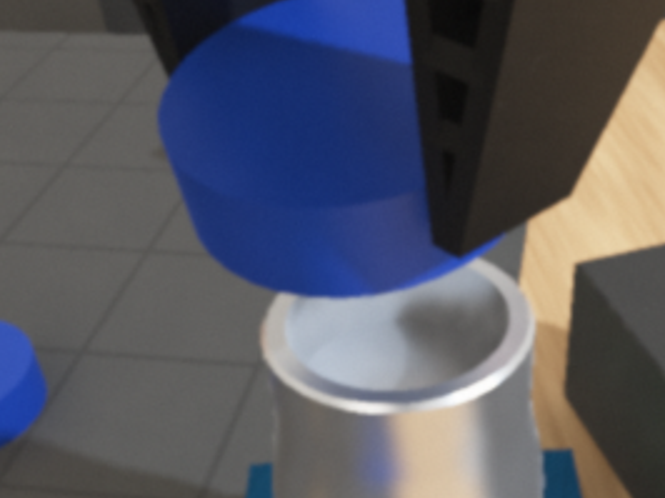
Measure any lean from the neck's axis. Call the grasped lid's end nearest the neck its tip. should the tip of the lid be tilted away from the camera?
no
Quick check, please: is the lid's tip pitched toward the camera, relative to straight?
No
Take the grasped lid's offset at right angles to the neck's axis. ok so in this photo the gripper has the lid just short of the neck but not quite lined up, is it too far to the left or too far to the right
too far to the left
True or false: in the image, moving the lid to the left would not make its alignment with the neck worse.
False
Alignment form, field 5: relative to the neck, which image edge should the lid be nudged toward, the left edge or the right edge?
Right edge
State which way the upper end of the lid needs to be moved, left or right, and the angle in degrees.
Right, 4 degrees
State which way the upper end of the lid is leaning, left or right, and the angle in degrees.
Left, 4 degrees
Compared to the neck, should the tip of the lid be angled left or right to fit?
Left.
